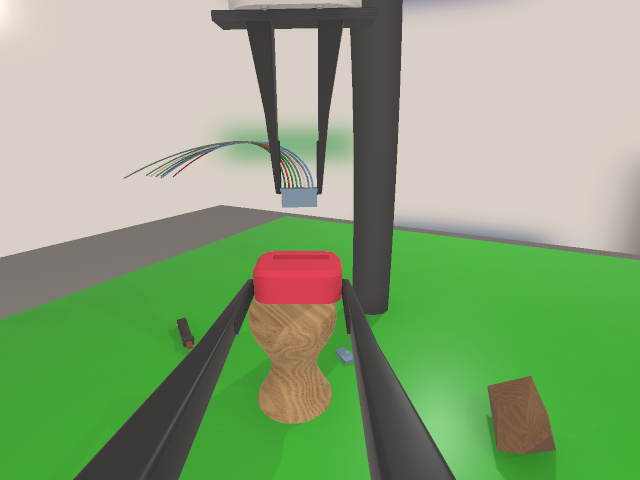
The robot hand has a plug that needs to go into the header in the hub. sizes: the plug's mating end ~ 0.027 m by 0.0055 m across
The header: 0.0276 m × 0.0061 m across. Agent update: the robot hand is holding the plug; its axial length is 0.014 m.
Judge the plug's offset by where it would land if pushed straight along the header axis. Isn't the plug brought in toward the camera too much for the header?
No
